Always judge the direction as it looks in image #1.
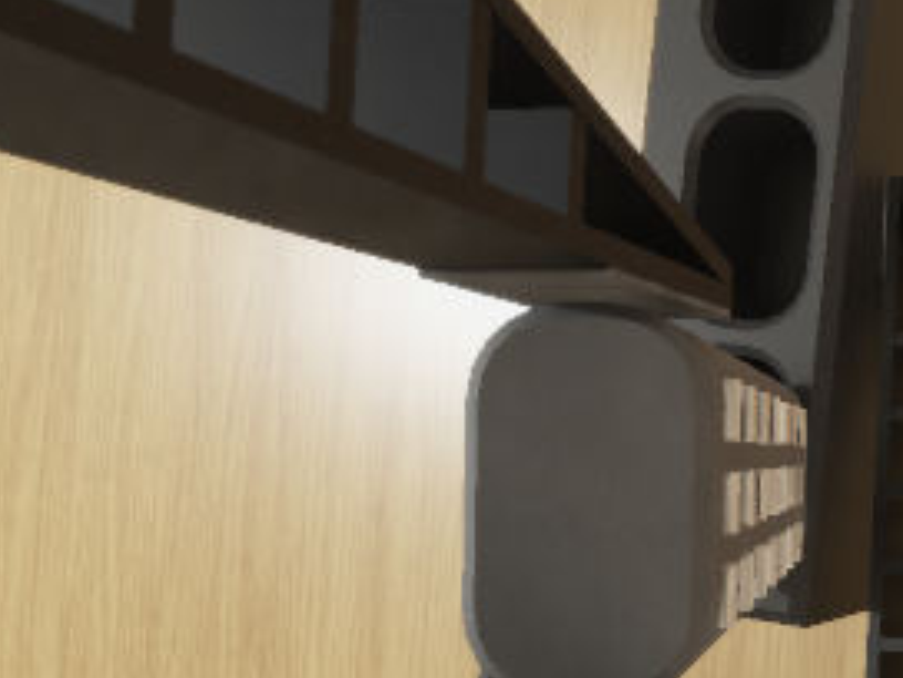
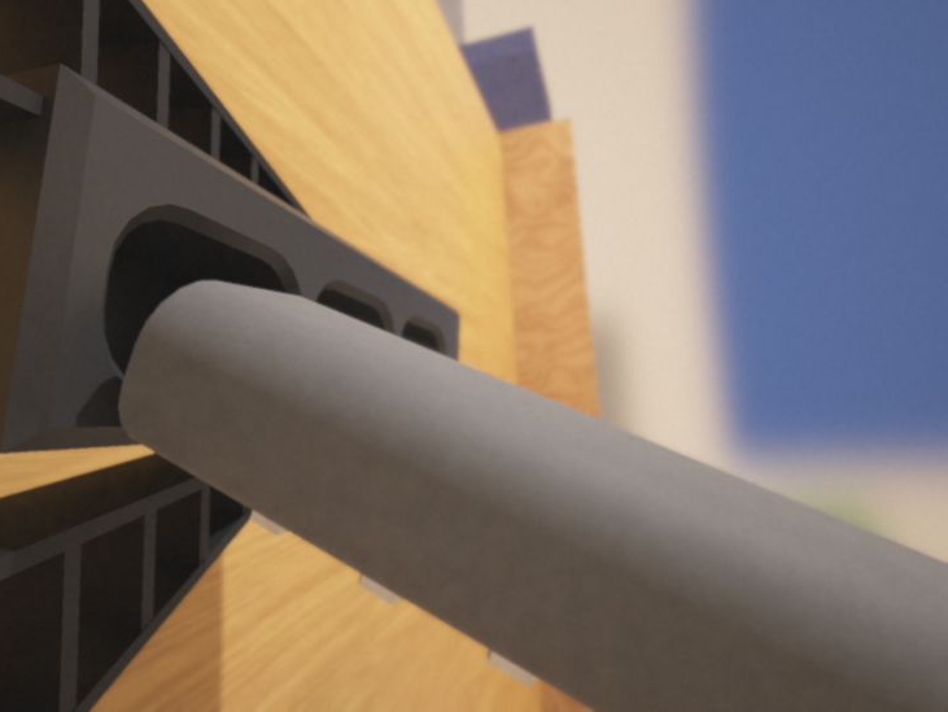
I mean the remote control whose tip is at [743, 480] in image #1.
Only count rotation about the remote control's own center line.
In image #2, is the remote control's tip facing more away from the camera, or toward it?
Away
